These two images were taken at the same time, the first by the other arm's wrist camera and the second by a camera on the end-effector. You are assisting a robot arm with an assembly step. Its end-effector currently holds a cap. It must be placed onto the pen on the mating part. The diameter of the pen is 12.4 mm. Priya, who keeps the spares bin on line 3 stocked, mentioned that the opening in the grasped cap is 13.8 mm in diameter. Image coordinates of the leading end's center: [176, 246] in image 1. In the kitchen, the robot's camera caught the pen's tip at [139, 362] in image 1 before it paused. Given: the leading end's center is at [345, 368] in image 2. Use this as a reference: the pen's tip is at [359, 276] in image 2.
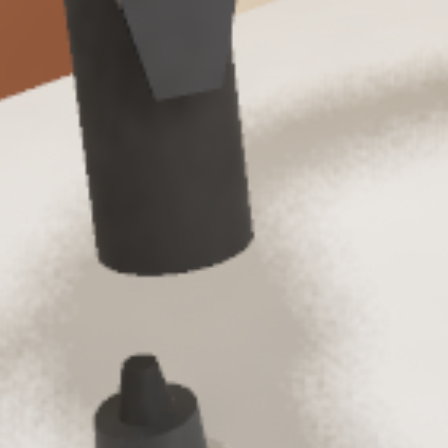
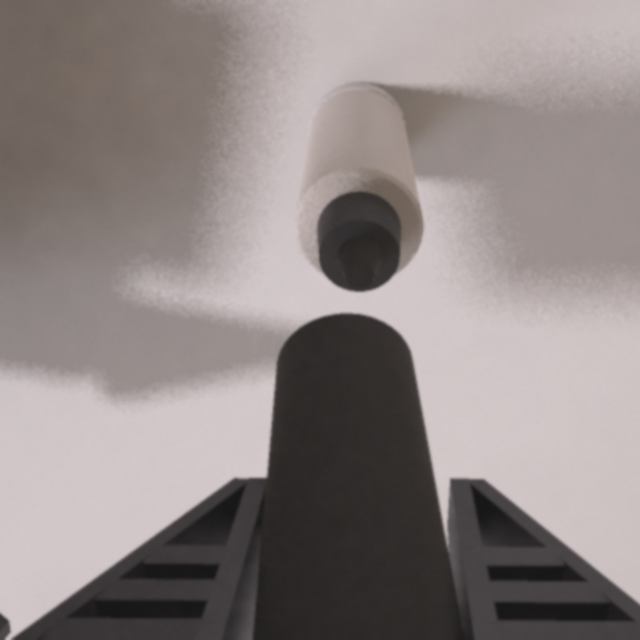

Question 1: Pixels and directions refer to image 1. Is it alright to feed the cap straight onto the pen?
Not yet. Swing the cap's tail end 2.3° to the near side, pivoting on its leading end. Move the cap 5.4 mm left and 1.6 mm to the far side. Then guide it straight on.
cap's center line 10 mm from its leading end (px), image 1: [164, 152]
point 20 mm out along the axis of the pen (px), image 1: [114, 182]
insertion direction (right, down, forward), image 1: [0.11, 0.98, 0.16]
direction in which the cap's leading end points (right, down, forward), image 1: [0.11, 0.99, 0.12]
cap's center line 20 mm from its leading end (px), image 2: [351, 498]
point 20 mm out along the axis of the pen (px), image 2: [361, 369]
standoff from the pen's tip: 12.7 mm
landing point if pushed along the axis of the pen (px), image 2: [346, 311]
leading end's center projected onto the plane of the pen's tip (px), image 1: [191, 360]
